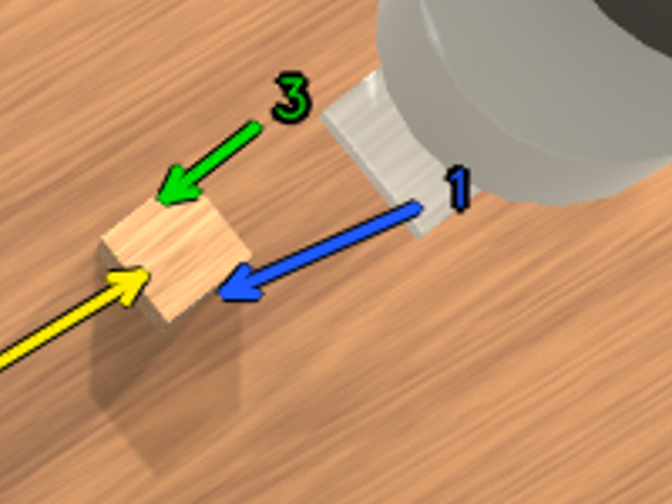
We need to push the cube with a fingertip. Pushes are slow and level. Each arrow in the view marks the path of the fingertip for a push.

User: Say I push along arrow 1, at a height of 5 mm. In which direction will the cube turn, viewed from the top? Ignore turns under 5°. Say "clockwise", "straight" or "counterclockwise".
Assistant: clockwise
